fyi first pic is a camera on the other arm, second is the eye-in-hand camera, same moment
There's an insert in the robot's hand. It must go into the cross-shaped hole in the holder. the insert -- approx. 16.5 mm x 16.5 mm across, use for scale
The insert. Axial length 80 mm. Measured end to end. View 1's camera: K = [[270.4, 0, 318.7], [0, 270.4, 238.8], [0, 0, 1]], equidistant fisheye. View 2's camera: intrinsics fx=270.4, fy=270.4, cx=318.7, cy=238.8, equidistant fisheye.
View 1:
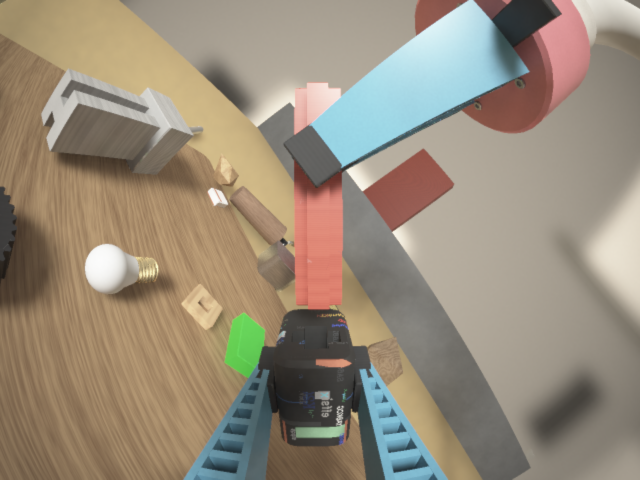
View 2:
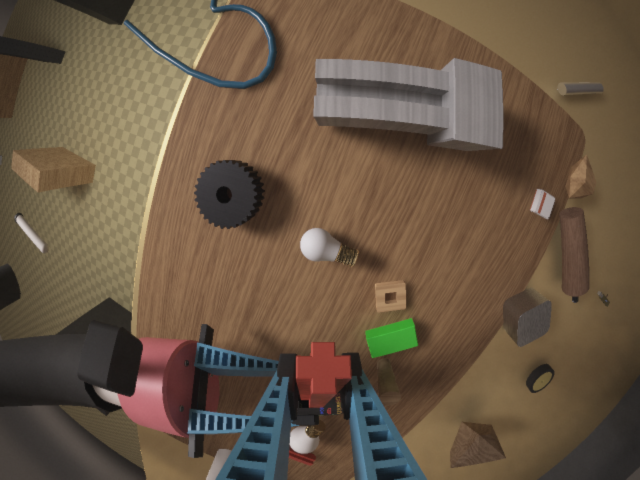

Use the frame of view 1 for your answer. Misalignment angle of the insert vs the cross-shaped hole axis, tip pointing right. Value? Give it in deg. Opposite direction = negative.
0.2
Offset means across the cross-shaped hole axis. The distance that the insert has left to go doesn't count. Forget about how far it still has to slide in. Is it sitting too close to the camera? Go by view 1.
No
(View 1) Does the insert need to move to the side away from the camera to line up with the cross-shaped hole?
No
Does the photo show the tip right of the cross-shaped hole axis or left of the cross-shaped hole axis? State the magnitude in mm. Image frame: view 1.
Right, 1 mm
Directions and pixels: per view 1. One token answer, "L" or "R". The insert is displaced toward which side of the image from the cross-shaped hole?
R
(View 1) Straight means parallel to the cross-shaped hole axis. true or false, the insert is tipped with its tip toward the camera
true
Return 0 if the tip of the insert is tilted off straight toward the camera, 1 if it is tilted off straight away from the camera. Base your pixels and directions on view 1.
0
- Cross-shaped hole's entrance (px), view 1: x=315, y=336
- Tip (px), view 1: x=318, y=302
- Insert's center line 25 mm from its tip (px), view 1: x=318, y=235
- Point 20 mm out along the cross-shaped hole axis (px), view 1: x=315, y=285
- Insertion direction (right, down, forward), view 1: [0.00, 0.99, 0.13]
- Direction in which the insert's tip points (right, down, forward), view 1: [0.01, 1.00, 0.10]
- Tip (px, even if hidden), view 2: x=315, y=393
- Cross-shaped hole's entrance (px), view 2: x=305, y=394
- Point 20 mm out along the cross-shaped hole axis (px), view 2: x=304, y=390
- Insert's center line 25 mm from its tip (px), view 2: x=317, y=388
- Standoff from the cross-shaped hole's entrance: 11 mm
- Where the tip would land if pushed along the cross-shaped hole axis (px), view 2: x=315, y=395
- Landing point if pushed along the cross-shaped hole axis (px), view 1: x=318, y=329
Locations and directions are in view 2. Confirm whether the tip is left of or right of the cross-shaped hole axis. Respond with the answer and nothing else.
Right
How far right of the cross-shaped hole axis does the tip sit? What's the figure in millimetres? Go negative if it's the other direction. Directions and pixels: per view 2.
6
